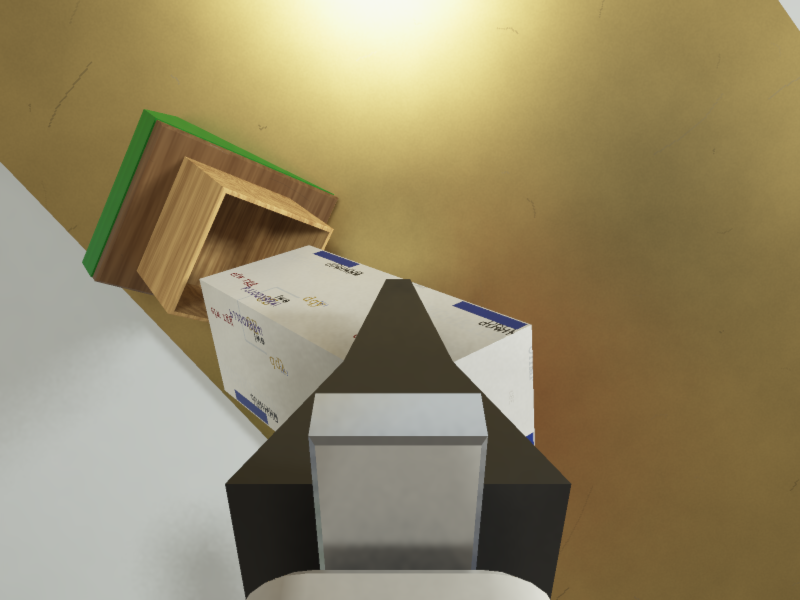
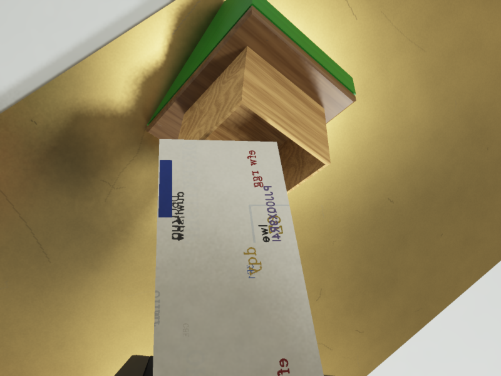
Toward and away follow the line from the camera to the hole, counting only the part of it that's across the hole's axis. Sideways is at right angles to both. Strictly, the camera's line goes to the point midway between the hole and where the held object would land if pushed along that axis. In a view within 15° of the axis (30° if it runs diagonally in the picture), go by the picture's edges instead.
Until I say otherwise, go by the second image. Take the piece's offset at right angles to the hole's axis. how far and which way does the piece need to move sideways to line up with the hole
10.5 mm right
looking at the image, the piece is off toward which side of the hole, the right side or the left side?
the left side
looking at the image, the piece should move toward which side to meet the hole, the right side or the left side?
the right side
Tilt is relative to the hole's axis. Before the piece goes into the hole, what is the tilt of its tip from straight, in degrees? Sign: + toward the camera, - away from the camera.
+5°
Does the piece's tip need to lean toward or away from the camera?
It needs to lean away from the camera.
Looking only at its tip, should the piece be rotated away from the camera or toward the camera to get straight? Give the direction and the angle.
Away from the camera, 5°
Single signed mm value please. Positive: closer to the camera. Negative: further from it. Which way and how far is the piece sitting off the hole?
1.8
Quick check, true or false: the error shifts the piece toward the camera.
True
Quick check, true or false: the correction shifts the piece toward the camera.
False
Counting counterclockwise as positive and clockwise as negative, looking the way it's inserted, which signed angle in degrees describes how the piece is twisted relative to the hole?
32°
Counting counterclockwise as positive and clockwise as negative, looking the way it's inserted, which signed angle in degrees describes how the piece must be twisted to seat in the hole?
-32°
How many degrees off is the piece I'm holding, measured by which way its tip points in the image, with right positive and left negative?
-10°
